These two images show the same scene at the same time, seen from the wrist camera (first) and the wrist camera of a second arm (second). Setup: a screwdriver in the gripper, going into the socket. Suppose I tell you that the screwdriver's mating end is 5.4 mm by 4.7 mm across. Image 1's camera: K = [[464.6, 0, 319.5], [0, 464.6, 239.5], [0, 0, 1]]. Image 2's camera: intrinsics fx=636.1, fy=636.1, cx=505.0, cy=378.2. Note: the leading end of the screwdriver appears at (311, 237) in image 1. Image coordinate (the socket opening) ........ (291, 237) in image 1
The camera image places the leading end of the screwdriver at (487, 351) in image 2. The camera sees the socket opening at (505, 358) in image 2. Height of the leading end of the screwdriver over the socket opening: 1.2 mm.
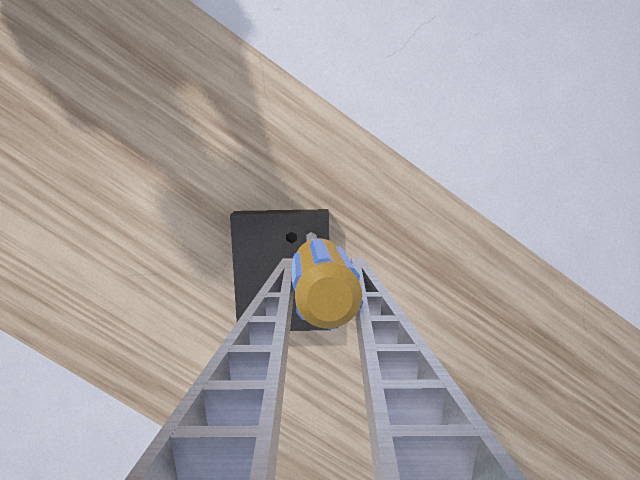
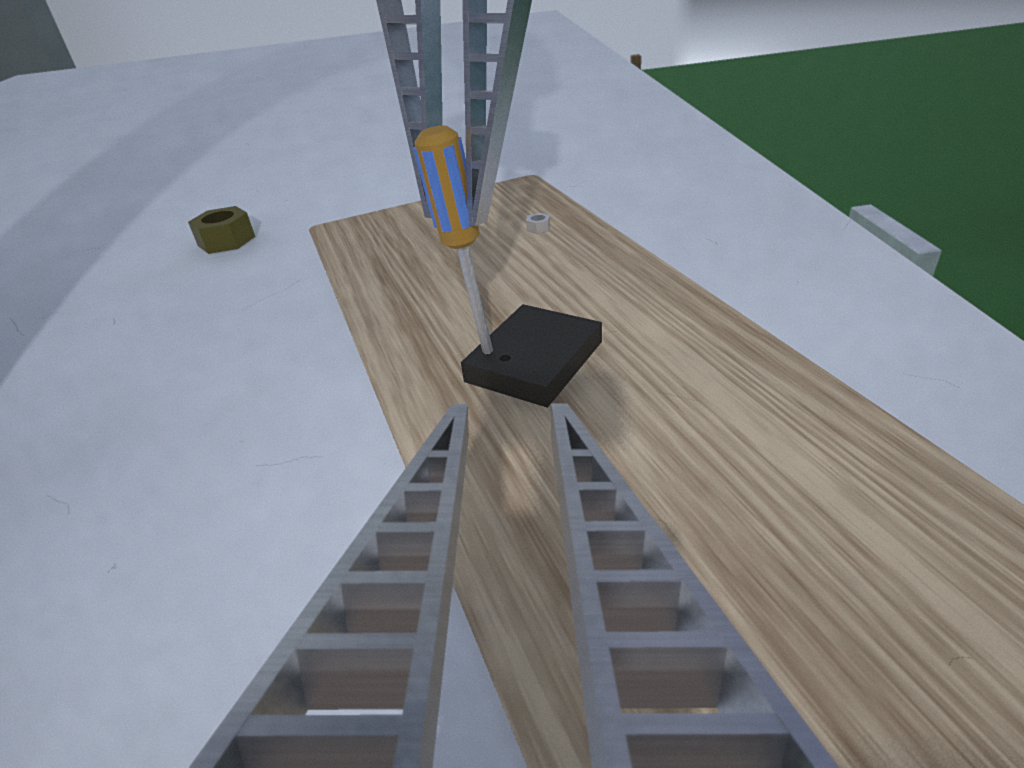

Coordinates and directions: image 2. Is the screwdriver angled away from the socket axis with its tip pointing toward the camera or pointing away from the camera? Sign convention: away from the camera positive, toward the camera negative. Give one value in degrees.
0
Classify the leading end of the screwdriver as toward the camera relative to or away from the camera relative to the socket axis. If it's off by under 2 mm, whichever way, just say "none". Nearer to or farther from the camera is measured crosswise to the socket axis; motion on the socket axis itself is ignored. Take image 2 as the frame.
Away
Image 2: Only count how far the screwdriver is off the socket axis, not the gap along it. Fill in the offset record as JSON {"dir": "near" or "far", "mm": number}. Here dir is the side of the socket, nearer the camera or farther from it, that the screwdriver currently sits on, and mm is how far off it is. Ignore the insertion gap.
{"dir": "far", "mm": 5.5}
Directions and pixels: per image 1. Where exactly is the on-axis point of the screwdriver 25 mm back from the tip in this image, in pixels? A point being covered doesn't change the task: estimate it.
(313, 245)
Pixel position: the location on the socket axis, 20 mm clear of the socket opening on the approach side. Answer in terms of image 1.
(288, 246)
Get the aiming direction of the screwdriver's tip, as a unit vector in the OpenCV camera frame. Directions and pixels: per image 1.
[-0.06, -0.15, 0.99]
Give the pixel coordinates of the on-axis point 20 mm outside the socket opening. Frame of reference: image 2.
(501, 323)
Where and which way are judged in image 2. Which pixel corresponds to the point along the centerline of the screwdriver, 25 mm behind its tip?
(477, 309)
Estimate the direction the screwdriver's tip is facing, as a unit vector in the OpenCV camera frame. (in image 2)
[0.18, 0.78, 0.60]
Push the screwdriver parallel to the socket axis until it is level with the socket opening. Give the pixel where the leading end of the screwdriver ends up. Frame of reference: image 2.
(488, 353)
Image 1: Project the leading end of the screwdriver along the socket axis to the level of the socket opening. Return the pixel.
(311, 236)
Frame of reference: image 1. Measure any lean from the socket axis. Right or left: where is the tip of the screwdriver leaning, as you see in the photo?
left
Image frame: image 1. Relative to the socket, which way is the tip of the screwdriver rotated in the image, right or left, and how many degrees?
Left, 4 degrees
